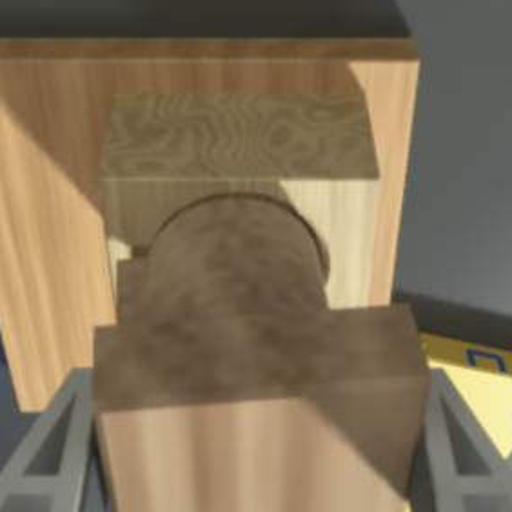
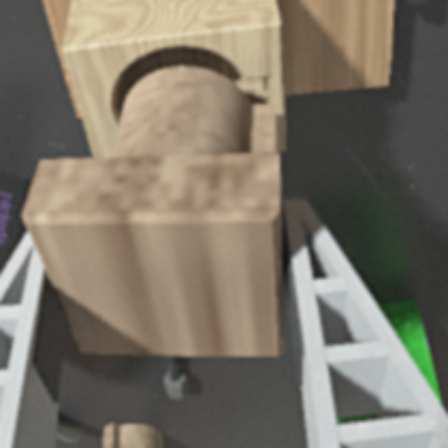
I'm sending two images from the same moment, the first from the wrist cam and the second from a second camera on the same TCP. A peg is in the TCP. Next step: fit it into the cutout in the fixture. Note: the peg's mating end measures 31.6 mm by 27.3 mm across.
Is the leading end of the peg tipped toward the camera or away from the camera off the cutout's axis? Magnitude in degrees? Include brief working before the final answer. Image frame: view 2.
If it were straight, the peg would be seen about 41° from end-on
It's seen about 40° from end-on
Its rear end leans 41 - 40 = 1° toward the camera, so its leading end points away from the camera
So: 1 degree away

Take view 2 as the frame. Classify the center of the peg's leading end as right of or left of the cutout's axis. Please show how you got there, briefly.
Leading end at x=188, y=120, cutout at x=181, y=103
Gap along the axis ≈ 3.1 mm
Pushed straight in, it lands at x=188, y=110
Its miss has a component of 6.5 px right
Scale that way ≈ 4.79 px/mm
Offset = 6.5 / 4.79 = 1.4 mm
So: right

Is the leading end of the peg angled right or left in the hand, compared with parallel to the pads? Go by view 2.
right

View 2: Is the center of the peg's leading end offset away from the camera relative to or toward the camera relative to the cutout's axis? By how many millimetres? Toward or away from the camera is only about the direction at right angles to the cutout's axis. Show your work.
View 2: leading end at x=188, y=120, cutout at x=181, y=103
View 1: leading end at x=232, y=269, cutout at x=239, y=268
Let g be the gap along the axis, d the offset away from view 2's camera, and s the offset to the right in view 2
s ≈ 1.4 mm
In view 2 it looks 3.5 mm out along the axis: 0.63 g + 0.77 d - 0.01 s = 3.5
In view 1 it looks 0.2 mm out along the axis: 0.61 g - 0.79 d - 0.06 s = 0.2
Solving: g = 3.1 mm, d = 2.0 mm
So: 2.0 mm away

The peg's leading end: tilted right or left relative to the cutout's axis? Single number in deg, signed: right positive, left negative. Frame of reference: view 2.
+6

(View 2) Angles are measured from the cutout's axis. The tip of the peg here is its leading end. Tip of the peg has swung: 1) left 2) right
2
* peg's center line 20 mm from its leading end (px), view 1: x=244, y=357
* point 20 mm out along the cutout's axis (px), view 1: x=238, y=351
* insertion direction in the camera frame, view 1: [0.00, -0.67, 0.74]
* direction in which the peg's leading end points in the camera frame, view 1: [-0.11, -0.69, 0.72]
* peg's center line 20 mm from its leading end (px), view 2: x=179, y=188
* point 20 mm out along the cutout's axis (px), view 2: x=183, y=171
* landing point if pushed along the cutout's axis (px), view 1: x=232, y=257

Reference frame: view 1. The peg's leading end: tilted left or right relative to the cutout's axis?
left

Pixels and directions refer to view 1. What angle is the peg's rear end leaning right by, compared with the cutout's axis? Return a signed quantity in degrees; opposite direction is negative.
+6
